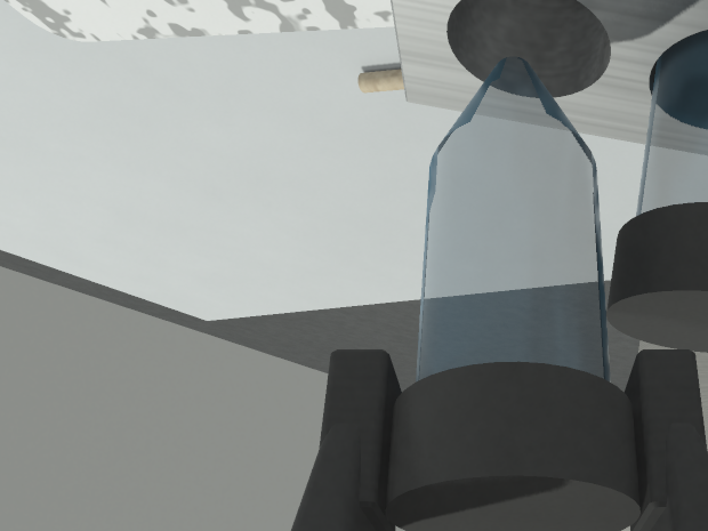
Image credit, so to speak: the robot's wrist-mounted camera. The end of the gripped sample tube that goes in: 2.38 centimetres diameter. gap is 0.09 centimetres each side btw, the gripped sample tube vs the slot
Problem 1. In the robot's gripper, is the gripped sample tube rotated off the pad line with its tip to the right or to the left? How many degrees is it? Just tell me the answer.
0 degrees

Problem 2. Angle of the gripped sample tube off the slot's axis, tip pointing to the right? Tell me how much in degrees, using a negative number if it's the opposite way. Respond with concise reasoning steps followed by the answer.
Tip at [513, 73]
50 mm back along its center line: [513, 357]
If it were straight, that would be at [459, 387]
The difference has a component of 45.4 px to the right
At about 7.46 px/mm, that's 45.4 / 7.46 = 6.1 mm
Its tail end leans asin(6.1 / 50) = 7° that way, so its tip points to the left
=> -7

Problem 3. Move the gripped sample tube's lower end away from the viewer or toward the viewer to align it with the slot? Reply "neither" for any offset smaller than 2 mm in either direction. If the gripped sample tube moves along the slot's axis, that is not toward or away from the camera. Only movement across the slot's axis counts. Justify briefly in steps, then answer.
Tip at [513, 73], slot at [528, 47]
Gap along the axis ≈ 4.2 mm
Pushed straight in, it lands at [517, 49]
Its miss has a component of 4.4 px away from the viewer
Scale that way ≈ 4.31 px/mm
Offset = 4.4 / 4.31 = 1.0 mm
=> neither

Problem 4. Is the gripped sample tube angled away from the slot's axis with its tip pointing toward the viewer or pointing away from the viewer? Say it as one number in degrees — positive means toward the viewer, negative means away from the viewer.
-16

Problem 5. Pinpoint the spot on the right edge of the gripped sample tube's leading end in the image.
[532, 75]

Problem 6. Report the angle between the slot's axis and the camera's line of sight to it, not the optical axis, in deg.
54 degrees

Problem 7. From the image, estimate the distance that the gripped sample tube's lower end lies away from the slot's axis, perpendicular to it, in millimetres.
1.9 mm
